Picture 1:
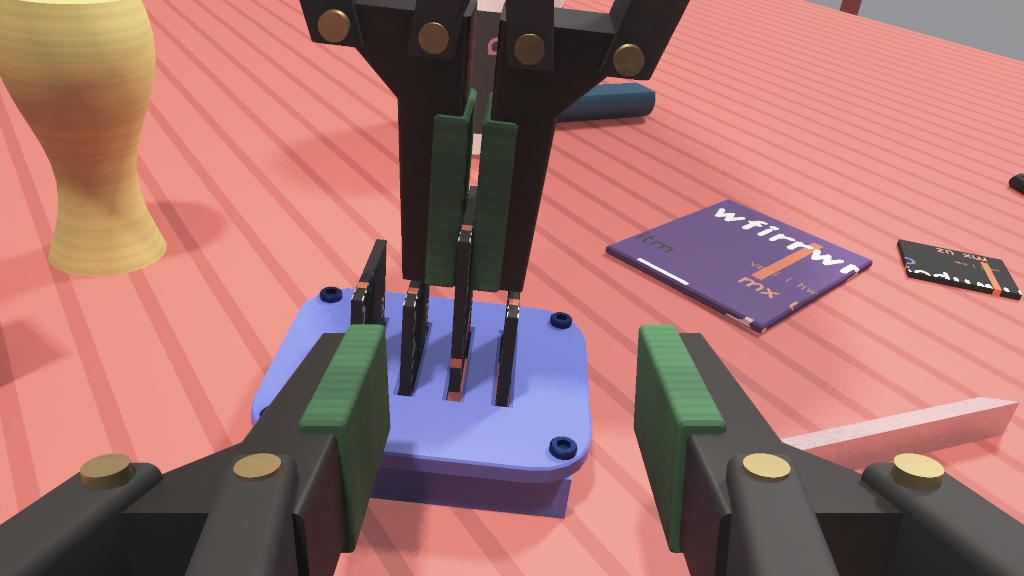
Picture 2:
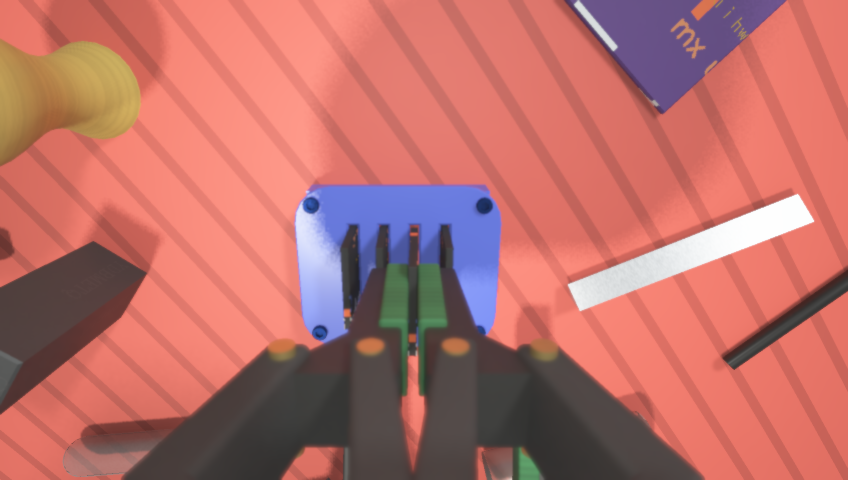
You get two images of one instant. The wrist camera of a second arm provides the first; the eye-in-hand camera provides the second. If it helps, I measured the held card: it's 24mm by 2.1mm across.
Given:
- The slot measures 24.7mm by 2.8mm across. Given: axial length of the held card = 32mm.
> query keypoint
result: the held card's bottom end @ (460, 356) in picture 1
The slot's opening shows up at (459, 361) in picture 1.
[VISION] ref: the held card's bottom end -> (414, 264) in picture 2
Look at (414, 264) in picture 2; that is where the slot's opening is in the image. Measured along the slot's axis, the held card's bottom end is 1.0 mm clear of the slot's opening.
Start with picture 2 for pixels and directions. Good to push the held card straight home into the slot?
Yes. It's lined up and straight, so guide it straight in.
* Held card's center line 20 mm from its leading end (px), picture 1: (466, 269)
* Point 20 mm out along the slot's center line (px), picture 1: (467, 274)
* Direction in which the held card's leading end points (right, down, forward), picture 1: [-0.09, 0.86, 0.50]
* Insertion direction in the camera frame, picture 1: [-0.10, 0.86, 0.50]
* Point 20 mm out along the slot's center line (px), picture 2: (414, 291)
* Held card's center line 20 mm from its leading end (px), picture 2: (413, 292)
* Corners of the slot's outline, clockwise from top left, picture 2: (409, 225), (418, 225), (418, 300), (409, 300)
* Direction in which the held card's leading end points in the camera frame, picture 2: [0.02, -0.32, 0.95]
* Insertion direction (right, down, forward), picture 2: [0.00, -0.32, 0.95]
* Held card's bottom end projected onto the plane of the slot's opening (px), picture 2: (414, 263)
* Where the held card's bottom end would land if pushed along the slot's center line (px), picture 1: (459, 360)
